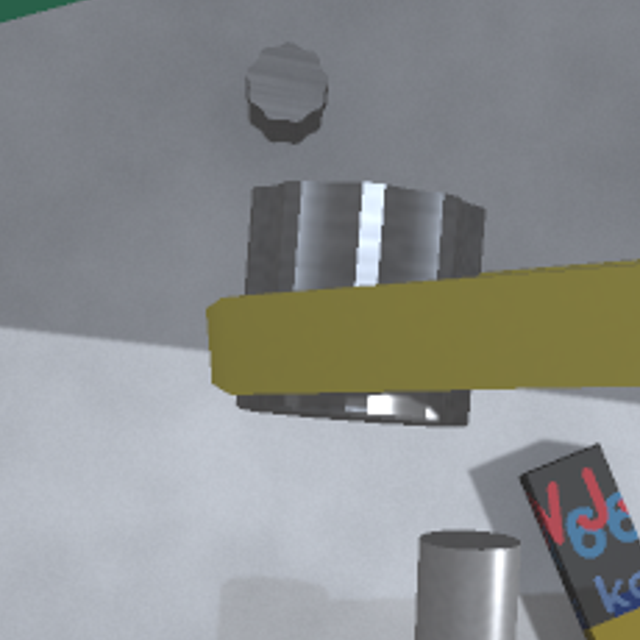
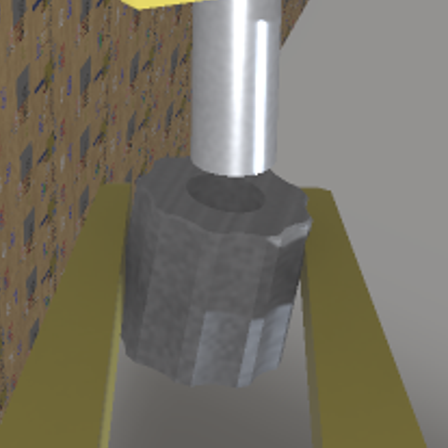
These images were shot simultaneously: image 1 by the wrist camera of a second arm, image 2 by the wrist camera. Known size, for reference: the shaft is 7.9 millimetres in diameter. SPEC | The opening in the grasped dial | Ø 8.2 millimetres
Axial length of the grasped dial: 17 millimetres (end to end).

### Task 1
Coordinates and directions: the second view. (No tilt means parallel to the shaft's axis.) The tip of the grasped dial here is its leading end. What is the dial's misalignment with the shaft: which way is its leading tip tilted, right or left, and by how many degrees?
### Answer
Right, 9 degrees
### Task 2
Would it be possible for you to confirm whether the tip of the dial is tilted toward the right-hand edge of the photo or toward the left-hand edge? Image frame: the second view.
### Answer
It is tilted toward the right-hand edge.
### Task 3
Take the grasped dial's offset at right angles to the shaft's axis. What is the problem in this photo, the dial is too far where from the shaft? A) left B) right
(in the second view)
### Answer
A
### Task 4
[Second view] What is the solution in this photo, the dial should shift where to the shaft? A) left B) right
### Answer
B
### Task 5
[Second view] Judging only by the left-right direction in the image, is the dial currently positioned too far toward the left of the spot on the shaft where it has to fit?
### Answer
Yes
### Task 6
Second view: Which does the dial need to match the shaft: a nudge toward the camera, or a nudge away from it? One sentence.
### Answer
It needs a nudge toward the camera.
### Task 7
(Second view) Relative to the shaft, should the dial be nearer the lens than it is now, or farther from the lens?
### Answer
Nearer
